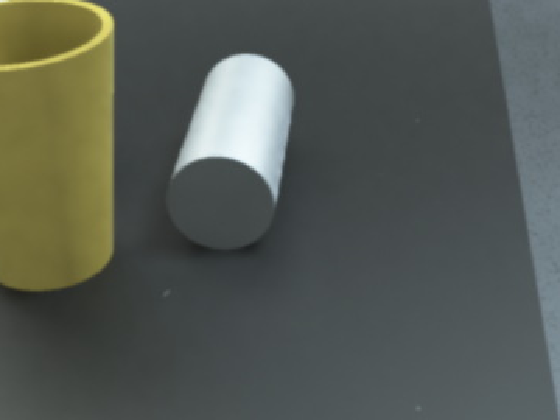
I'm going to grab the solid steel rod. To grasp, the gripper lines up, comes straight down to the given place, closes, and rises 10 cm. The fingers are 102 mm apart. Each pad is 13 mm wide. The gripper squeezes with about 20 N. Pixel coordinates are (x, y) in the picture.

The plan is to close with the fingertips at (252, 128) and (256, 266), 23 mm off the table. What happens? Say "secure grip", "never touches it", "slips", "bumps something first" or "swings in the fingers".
bumps something first
